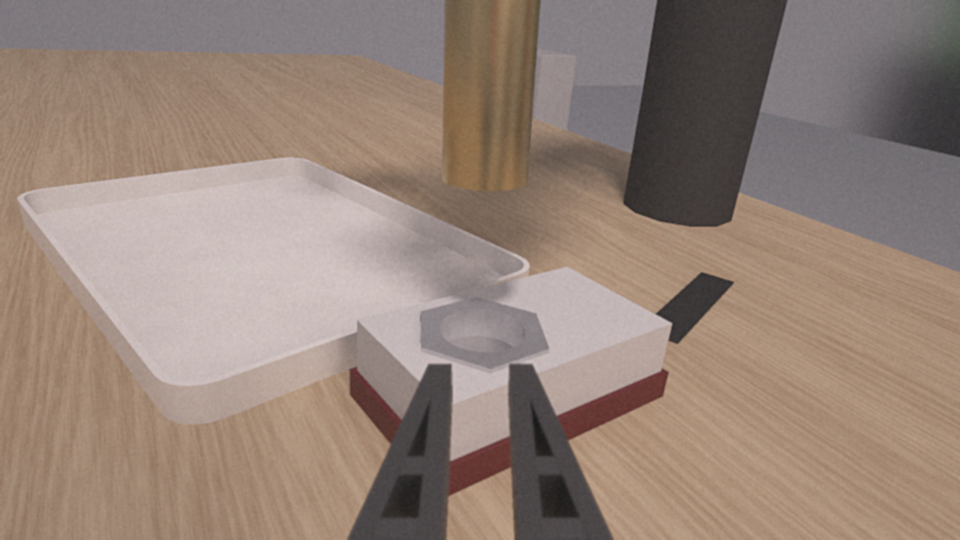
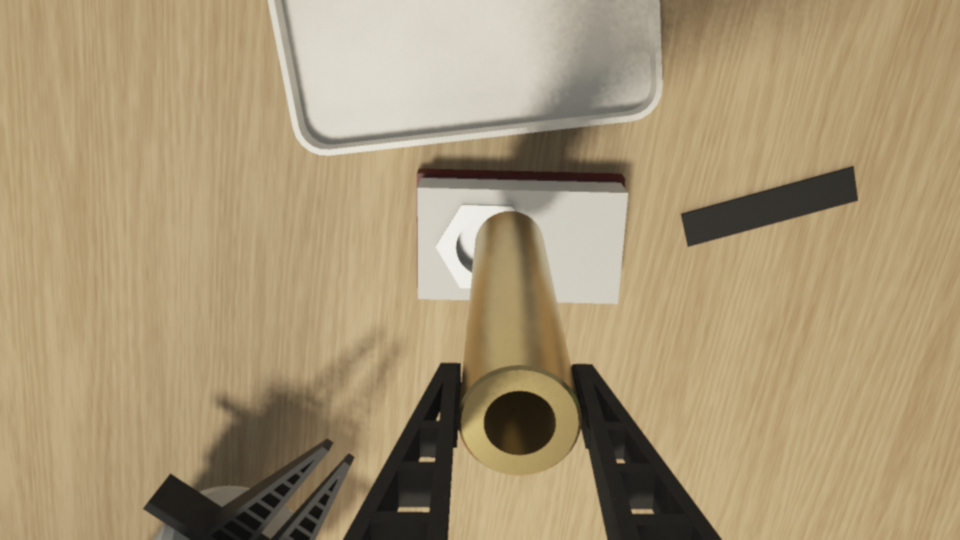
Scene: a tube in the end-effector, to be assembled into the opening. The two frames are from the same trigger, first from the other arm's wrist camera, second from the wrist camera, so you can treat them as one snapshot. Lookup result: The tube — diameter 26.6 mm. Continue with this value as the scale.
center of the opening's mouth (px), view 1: (482, 329)
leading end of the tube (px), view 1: (484, 179)
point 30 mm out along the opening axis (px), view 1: (490, 240)
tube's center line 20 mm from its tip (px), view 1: (487, 113)
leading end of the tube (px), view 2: (509, 244)
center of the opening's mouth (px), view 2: (485, 247)
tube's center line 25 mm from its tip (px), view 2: (510, 264)
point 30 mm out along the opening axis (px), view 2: (486, 271)
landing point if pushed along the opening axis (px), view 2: (506, 213)
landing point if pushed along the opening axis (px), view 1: (475, 302)
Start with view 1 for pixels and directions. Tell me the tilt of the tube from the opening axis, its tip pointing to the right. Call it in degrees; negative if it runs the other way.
2
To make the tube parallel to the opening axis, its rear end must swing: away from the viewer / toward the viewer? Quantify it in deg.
1° toward
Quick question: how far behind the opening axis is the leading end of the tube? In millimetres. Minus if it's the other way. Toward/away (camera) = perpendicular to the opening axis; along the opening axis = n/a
18
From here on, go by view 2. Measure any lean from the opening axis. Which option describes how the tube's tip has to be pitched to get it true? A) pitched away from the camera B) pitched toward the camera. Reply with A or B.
B
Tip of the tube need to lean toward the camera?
Yes
